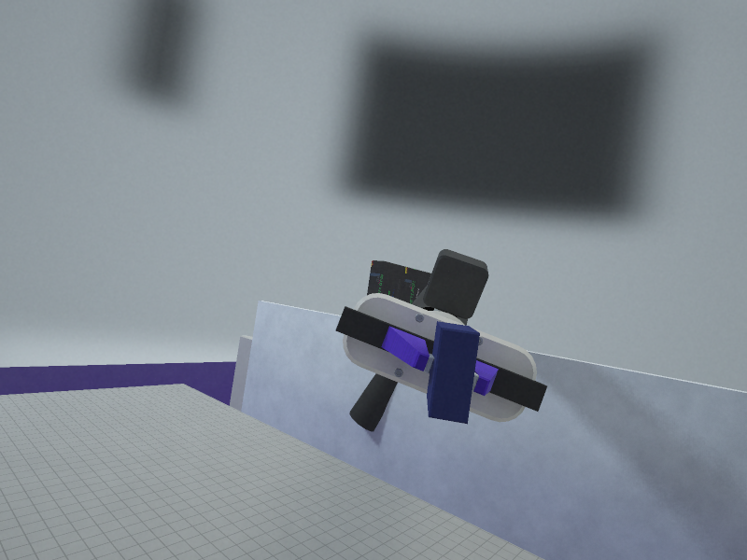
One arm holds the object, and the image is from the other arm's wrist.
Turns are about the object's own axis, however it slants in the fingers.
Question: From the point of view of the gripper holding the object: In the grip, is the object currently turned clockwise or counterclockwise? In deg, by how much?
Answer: clockwise, 13 degrees
